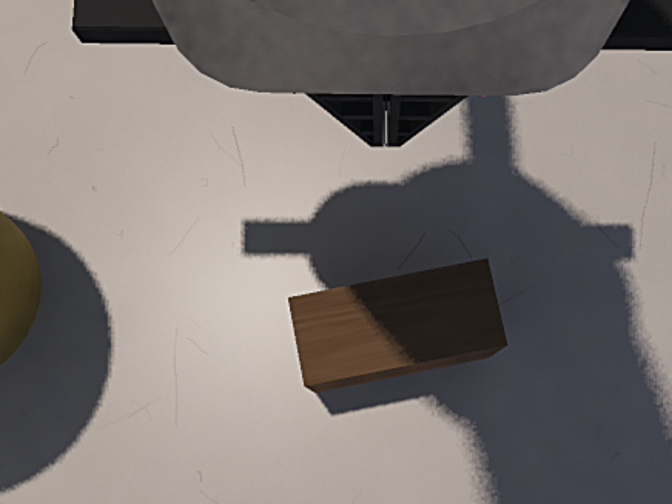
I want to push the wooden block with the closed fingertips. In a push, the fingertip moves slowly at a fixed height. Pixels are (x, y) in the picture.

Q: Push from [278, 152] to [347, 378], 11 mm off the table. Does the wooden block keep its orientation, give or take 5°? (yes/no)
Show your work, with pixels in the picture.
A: In the picture, it goes mostly down.
The center of mass is at [395, 329].
The push's line passes left of the center of mass.
Pushing down, left of the center of mass, turns it counterclockwise.
Answer: no
